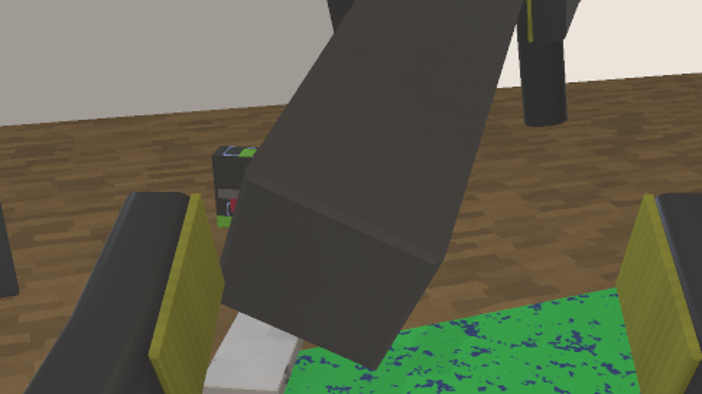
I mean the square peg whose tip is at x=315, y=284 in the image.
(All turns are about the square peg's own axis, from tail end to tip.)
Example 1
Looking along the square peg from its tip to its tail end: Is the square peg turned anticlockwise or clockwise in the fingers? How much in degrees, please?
29° clockwise

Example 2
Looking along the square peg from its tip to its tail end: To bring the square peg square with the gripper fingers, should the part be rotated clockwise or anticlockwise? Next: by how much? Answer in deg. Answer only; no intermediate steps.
29° anticlockwise

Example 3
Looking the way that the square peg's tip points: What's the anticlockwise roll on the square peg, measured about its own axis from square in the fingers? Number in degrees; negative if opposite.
29

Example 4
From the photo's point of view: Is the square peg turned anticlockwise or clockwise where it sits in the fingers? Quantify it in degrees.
29° clockwise
